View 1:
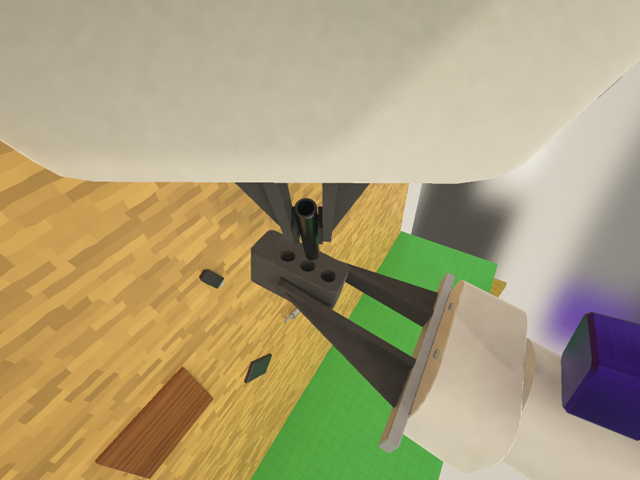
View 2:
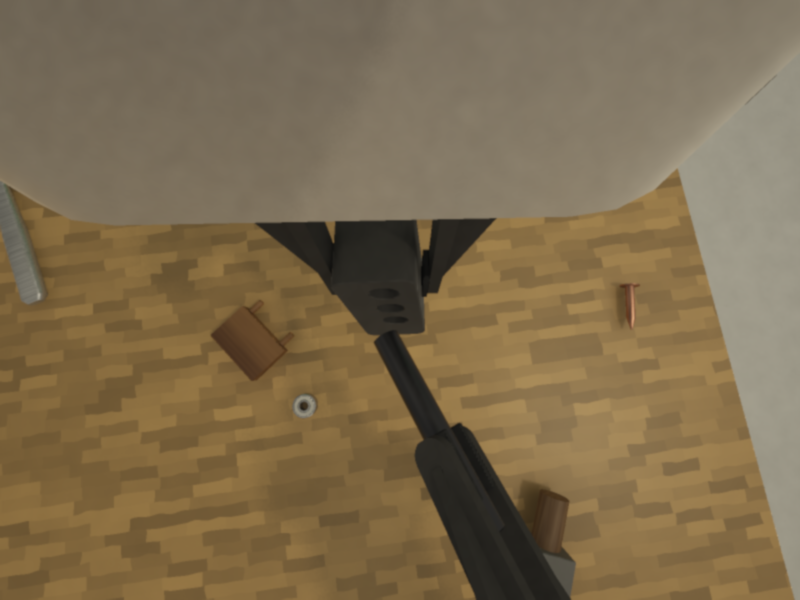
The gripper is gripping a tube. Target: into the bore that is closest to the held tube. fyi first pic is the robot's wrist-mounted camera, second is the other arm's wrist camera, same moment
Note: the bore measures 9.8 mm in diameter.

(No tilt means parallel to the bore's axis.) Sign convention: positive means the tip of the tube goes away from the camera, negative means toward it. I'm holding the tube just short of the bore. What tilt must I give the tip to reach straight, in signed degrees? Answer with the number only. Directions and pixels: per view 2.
-7
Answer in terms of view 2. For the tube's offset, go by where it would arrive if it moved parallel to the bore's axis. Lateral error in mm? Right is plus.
-1.7 mm
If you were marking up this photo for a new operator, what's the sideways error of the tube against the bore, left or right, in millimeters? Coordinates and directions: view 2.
Left, 1.7 mm
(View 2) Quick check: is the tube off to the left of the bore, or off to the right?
It's off to the left.
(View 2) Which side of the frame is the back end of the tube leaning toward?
Right
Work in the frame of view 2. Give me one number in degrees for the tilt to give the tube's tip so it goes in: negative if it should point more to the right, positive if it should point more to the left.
-27°
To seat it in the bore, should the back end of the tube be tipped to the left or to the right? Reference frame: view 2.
left
